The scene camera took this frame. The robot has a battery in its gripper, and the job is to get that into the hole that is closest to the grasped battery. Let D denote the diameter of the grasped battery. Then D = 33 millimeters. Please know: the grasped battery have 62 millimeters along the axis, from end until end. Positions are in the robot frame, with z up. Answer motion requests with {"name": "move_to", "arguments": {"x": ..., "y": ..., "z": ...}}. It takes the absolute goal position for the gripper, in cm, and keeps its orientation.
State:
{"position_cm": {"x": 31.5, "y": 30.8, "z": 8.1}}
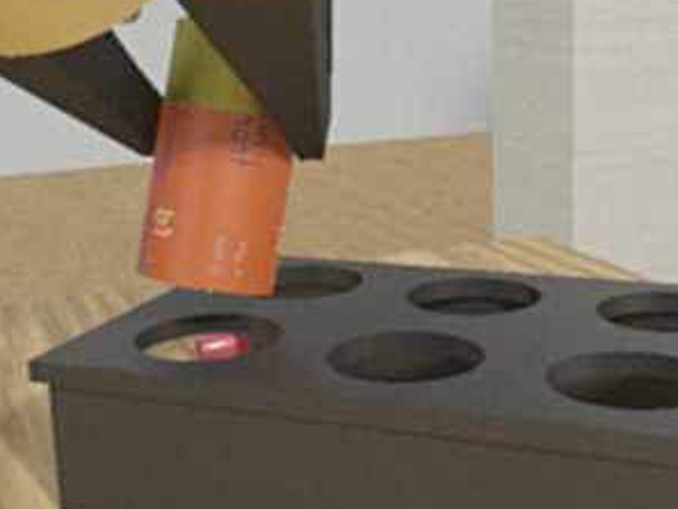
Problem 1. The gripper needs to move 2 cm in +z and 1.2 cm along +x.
{"name": "move_to", "arguments": {"x": 32.7, "y": 30.8, "z": 10.1}}
